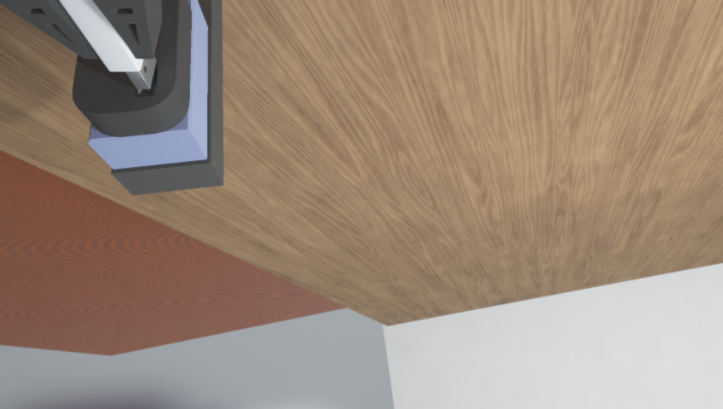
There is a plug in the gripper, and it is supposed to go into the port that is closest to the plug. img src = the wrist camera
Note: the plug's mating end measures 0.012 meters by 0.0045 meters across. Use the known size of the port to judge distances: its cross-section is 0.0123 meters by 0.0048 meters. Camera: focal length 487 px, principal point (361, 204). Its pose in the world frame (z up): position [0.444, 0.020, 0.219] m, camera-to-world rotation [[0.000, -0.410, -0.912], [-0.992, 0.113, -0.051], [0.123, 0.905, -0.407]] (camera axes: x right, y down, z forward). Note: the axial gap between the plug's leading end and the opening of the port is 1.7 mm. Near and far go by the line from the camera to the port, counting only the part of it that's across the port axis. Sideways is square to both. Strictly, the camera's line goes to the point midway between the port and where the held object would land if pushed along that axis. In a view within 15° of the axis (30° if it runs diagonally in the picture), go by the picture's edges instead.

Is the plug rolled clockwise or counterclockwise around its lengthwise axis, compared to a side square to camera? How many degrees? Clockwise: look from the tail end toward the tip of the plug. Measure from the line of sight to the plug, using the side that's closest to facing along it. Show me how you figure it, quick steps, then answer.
Across its tip, its midline runs from (140, 74) to (153, 74)
Square to the camera, that would run from (140, 77) to (153, 71)
So it's rolled about 34° clockwise
=> clockwise, 34°
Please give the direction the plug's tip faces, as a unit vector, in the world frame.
[-1.00, 0.00, 0.00]
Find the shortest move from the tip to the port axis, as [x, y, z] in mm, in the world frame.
[0.0, 0.8, 0.2]
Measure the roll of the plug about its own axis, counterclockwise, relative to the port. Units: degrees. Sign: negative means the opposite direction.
-7
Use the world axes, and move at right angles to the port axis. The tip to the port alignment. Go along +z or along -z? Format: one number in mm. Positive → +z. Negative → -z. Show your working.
Move right ≈ -0.8 mm, along [0.00, -0.89, -0.46]
Move to the far side ≈ 0.2 mm, along [0.00, 0.46, -0.89]
z: -0.8 × -0.46 + 0.2 × -0.89 = 0.2 mm
=> 0.2
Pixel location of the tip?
(146, 74)
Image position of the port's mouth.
(146, 78)
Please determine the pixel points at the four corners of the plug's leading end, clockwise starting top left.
(143, 60), (156, 60), (150, 89), (136, 89)
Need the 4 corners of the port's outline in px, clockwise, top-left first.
(140, 64), (154, 63), (152, 92), (137, 94)
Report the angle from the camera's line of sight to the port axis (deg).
44°
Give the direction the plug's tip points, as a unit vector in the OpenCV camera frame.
[0.00, 0.41, 0.91]
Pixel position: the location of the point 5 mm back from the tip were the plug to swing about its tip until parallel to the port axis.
(140, 64)
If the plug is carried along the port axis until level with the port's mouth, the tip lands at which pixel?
(148, 77)
